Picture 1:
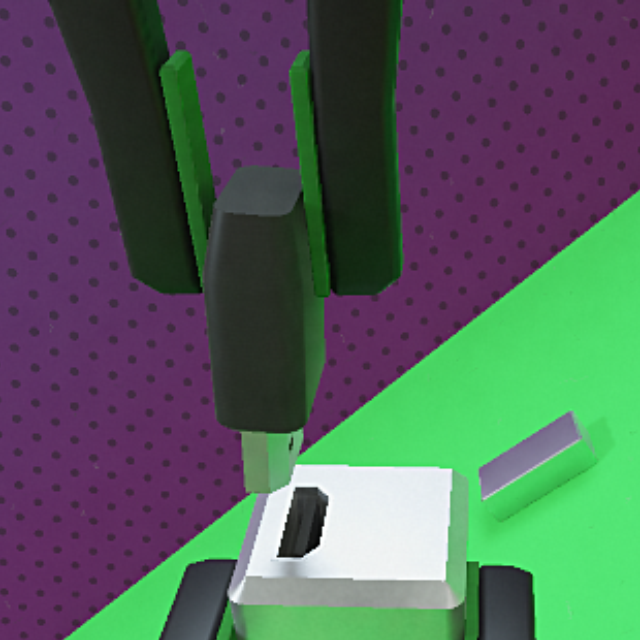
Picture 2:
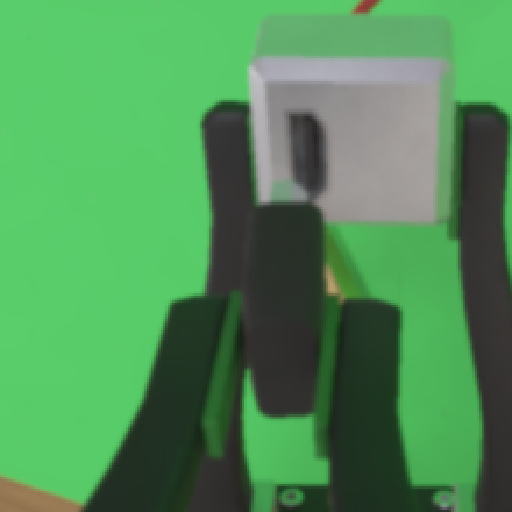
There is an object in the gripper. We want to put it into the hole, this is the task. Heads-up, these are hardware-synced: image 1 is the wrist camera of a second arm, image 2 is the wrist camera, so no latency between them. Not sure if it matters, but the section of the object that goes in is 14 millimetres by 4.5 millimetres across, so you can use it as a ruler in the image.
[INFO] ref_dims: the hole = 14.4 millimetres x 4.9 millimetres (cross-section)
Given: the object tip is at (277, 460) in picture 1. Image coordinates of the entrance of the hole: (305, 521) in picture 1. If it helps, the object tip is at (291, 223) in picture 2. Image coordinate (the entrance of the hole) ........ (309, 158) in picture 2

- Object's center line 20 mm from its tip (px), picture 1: (268, 296)
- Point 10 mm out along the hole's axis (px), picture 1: (297, 455)
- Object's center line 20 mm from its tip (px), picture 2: (287, 313)
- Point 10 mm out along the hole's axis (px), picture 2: (303, 198)
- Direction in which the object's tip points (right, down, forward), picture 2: [-0.05, -0.59, 0.80]
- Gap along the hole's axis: 11 mm
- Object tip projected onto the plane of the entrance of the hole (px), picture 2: (298, 178)
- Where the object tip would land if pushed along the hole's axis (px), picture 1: (287, 537)

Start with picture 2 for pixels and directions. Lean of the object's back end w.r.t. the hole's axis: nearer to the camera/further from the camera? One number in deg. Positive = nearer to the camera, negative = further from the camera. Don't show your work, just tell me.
3

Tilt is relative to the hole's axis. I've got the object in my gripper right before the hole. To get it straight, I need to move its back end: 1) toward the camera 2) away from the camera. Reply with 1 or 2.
2

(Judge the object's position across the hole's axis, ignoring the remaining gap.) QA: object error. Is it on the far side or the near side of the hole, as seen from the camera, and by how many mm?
Far side, 3 mm

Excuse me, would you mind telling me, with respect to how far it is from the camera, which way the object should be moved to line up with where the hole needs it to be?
Nearer the camera

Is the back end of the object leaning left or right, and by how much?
Right, 3°

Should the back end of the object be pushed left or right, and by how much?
Left, 3°

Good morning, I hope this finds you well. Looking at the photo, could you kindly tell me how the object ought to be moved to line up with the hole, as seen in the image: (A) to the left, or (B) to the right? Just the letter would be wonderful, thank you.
B

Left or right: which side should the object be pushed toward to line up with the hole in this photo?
right
